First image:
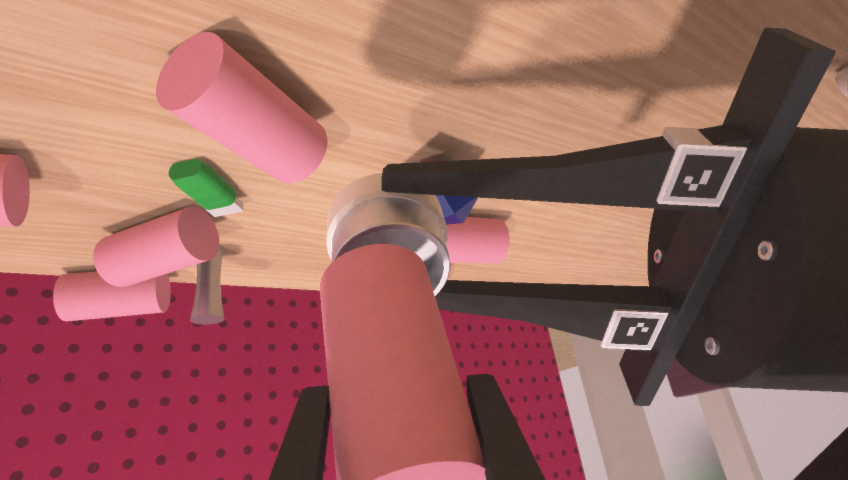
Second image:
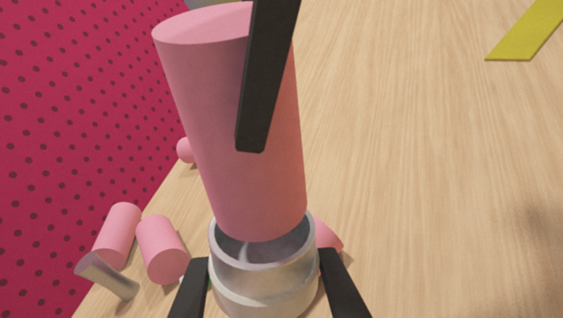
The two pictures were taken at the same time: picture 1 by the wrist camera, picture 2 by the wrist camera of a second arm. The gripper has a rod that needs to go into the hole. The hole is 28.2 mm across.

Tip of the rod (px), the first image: (374, 283)
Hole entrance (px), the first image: (391, 272)
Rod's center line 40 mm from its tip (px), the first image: (403, 428)
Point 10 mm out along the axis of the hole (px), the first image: (395, 297)
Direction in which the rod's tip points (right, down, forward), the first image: [-0.21, -0.67, 0.71]
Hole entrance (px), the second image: (262, 226)
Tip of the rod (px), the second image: (260, 204)
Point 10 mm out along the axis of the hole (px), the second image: (260, 199)
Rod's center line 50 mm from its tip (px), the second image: (225, 36)
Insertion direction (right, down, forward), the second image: [0.01, 0.85, 0.53]
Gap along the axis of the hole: 4.3 mm
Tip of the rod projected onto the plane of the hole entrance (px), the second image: (261, 215)
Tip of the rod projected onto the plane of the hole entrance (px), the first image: (373, 272)

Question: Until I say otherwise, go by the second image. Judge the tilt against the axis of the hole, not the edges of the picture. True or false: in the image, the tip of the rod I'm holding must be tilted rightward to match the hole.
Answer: False

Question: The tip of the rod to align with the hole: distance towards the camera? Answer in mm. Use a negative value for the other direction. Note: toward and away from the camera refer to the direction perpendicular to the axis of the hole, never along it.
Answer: 4.8

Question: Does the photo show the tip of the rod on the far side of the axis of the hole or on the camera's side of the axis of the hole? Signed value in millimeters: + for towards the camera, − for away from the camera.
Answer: -4.8

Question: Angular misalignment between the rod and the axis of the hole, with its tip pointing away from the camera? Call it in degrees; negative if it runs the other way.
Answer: 5

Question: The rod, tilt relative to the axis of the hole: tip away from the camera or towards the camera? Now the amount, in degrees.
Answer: Away, 5°

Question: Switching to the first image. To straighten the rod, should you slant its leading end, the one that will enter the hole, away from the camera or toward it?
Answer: away
